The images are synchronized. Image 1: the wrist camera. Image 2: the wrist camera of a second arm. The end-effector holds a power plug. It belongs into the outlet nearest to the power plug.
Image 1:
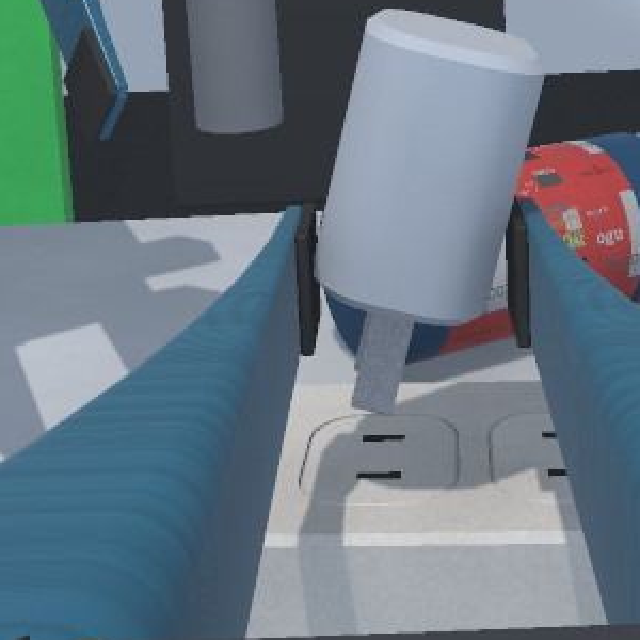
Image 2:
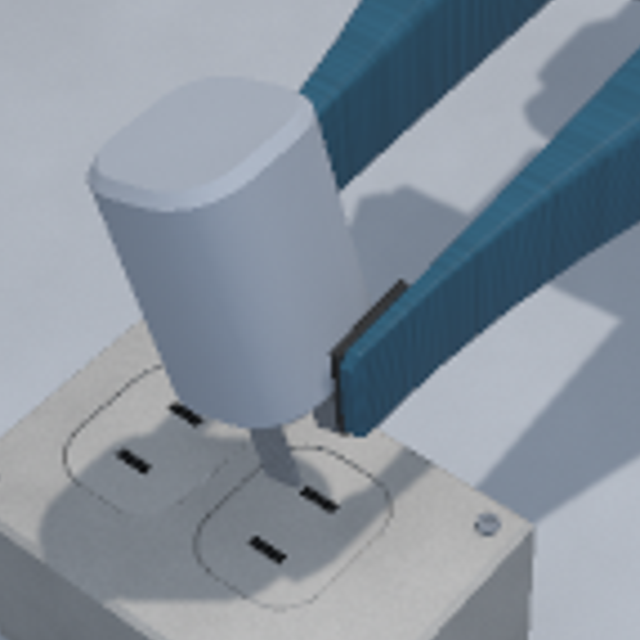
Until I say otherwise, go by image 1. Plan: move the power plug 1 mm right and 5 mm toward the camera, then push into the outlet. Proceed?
Not yet. That move goes the wrong way. Swing the power plug's back end 15° left and 2° away from the camera, pivoting on its bottom. Twist it 3° clockwise, as seen from its back end. Move the power plug 1 mm right and 5 mm away from the camera. Then slide it straight in.
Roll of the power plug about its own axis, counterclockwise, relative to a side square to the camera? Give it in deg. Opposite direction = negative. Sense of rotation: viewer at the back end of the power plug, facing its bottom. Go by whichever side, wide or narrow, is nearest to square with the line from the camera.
5
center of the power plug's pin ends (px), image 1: (371, 391)
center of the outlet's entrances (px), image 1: (381, 456)
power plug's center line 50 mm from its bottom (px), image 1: (445, 82)
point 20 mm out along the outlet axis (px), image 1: (376, 337)
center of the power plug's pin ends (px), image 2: (310, 455)
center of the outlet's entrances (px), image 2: (293, 524)
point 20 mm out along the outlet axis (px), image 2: (282, 445)
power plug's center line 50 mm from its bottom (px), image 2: (214, 180)
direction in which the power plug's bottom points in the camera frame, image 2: [0.20, 0.69, 0.70]
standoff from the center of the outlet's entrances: 13 mm
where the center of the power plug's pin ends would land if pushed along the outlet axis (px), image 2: (316, 506)
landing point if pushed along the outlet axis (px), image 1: (375, 471)
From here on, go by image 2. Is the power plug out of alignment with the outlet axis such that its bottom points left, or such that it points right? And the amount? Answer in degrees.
right, 10°
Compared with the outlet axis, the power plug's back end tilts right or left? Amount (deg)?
left, 10°
